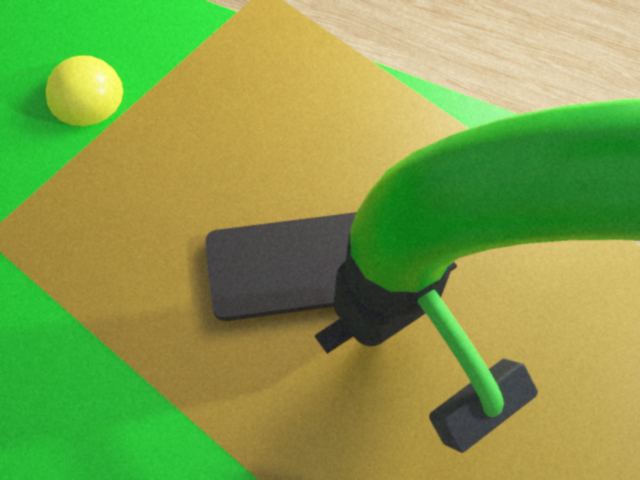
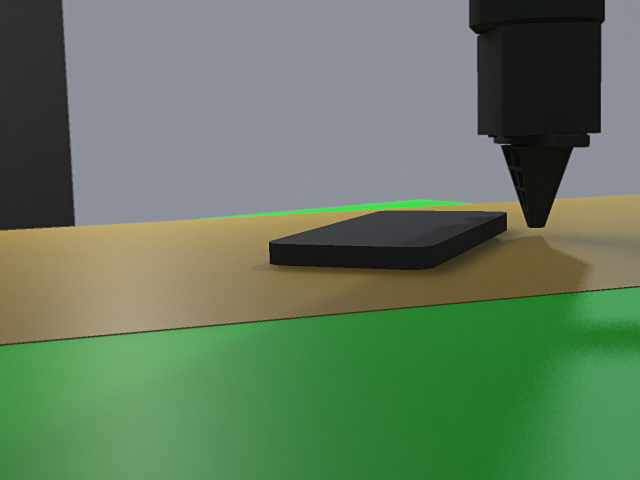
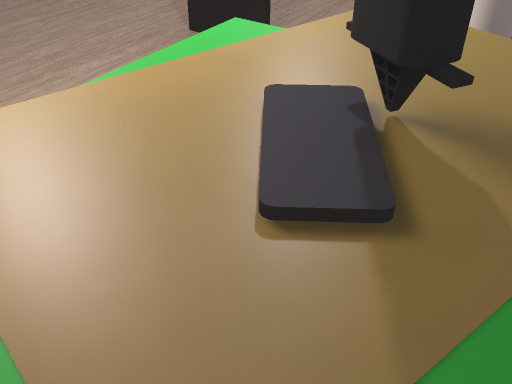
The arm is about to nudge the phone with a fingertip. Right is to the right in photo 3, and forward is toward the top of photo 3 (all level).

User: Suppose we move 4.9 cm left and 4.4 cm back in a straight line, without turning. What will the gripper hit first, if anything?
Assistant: The phone
